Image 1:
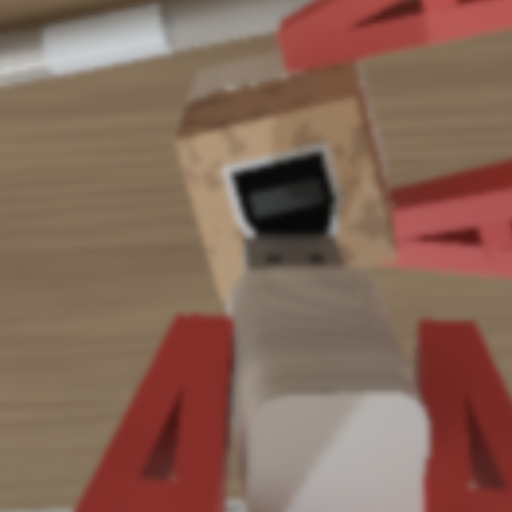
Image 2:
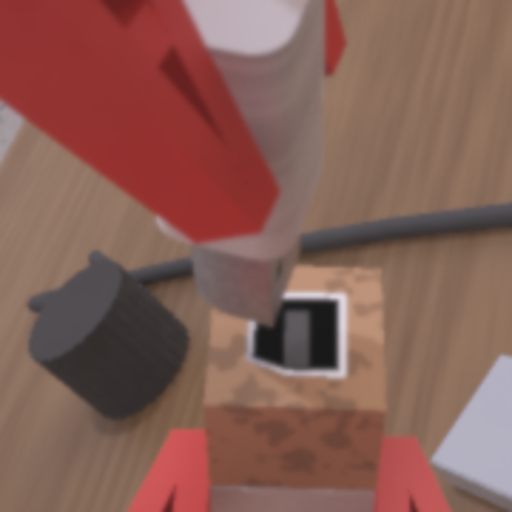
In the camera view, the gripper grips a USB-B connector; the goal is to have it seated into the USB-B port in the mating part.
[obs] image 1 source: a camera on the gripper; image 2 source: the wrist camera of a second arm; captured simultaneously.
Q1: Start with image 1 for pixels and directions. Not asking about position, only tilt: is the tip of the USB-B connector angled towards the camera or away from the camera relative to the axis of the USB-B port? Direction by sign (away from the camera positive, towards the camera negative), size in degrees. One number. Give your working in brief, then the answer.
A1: Tip at (287, 274)
30 mm back along its center line: (329, 441)
If it were straight, that would be at (273, 446)
The difference has a component of 8.6 px towards the camera
At about 13.28 px/mm, that's 8.6 / 13.28 = 0.6 mm
Its tail end leans asin(0.6 / 30) = 1° that way, so its tip points away from the camera
So: 1
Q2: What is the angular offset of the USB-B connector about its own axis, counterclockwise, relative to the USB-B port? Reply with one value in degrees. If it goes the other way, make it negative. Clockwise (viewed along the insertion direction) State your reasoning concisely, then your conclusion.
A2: Across its tip, its midline runs from (241, 276) to (333, 273)
Matched to the USB-B port, that would run from (243, 287) to (332, 262)
So it's rolled about 15° clockwise
So: -15
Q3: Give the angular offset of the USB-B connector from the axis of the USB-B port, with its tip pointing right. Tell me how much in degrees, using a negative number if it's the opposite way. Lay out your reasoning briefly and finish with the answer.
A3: Tip at (287, 274)
30 mm back along its center line: (329, 441)
If it were straight, that would be at (273, 446)
The difference has a component of 55.4 px right
At about 14.71 px/mm, that's 55.4 / 14.71 = 3.8 mm
Its tail end leans asin(3.8 / 30) = 7° that way, so its tip points left
So: -7
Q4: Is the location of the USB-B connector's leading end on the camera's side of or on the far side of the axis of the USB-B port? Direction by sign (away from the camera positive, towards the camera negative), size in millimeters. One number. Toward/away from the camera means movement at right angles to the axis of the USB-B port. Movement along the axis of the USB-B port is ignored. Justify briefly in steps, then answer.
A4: Image 1: tip at (287, 274), USB-B port at (286, 201)
Image 2: tip at (247, 281), USB-B port at (297, 333)
Let g be the gap along the axis, d the offset away from image 1's camera, and s the offset to the right in image 1
s ≈ 0.6 mm
In image 1 it looks 6.3 mm out along the axis: 0.34 g + 0.94 d - 0.01 s = 6.3
In image 2 it looks 4.4 mm out along the axis: 0.63 g + 0.26 d - 0.73 s = 4.4
Solving: g = 5.8 mm, d = 4.6 mm
So: 4.6
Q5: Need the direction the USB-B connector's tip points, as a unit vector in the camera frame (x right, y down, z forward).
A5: [-0.09, -0.24, 0.97]
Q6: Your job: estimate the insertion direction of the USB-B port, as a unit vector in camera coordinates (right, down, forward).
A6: [0.04, -0.26, 0.97]
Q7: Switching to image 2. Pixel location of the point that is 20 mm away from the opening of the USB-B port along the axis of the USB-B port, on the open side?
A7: (301, 172)
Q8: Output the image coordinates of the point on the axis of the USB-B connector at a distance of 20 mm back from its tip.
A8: (236, 129)
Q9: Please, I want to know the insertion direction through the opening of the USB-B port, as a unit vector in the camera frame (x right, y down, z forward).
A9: [-0.01, 0.70, 0.71]
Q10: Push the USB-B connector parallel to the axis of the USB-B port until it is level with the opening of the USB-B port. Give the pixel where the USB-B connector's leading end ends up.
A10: (247, 323)
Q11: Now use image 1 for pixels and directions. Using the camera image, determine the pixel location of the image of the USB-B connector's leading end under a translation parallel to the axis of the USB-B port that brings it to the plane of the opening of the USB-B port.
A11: (289, 249)
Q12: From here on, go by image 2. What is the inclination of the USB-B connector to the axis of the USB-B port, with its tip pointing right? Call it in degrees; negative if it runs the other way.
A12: 1
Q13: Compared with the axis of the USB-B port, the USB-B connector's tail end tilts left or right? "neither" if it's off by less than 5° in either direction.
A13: neither
